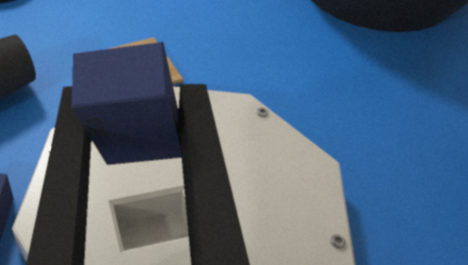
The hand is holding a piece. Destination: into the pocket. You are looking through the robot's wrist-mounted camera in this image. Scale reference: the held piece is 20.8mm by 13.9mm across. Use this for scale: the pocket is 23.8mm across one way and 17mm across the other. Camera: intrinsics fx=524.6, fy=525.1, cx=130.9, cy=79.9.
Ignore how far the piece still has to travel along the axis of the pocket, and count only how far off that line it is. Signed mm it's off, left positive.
3.5 mm
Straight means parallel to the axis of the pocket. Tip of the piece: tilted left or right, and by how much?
Right by 8°
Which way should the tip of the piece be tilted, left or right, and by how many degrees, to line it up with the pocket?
Left, 8 degrees
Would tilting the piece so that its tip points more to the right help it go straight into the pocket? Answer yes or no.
no
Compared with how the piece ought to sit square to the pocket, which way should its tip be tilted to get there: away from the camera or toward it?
Toward it
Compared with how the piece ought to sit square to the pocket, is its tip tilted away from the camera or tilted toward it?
Away from the camera
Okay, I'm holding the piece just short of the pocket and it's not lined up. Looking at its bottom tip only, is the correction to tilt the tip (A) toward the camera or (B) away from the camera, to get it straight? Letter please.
A
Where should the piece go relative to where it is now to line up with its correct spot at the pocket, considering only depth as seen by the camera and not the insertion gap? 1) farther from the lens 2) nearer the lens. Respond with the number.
2
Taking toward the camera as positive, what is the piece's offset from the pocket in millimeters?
-1.4 mm
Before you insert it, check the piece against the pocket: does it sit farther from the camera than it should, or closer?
Farther
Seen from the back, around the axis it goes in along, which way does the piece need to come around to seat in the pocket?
Counterclockwise
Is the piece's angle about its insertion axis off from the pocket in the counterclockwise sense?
No.
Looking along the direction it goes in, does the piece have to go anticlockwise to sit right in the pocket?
Yes
